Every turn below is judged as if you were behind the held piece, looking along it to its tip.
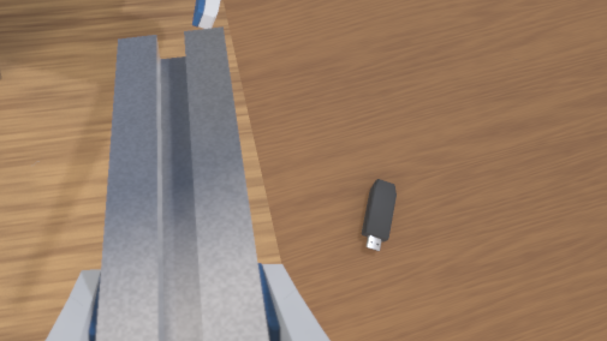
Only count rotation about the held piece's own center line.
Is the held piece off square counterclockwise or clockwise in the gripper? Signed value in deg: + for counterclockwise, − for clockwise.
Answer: 5
